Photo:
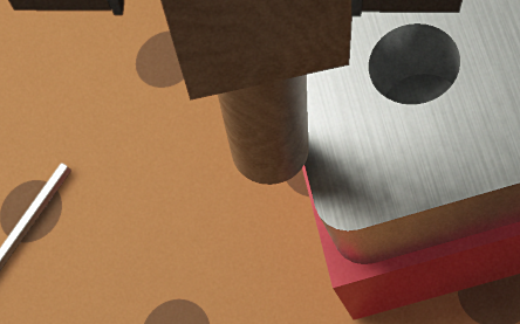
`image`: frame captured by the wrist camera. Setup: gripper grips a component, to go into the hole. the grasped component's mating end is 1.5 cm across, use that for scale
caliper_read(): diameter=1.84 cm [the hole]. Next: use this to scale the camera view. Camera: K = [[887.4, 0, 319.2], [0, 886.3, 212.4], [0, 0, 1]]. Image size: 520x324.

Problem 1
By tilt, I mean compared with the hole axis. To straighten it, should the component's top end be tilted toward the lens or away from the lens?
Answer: Away from the lens, 3 degrees.
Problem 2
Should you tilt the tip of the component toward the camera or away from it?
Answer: toward
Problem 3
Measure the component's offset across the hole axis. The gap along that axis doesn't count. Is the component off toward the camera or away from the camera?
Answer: toward the camera
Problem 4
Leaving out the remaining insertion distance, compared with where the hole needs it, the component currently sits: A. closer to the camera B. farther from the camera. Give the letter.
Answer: A
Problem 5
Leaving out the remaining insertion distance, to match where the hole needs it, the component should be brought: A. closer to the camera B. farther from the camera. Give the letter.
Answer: B
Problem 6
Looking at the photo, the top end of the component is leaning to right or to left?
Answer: right
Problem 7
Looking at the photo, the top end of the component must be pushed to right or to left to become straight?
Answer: left
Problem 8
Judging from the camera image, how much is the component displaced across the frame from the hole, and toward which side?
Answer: 32.2 mm toward the left
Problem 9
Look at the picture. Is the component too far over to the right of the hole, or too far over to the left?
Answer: left
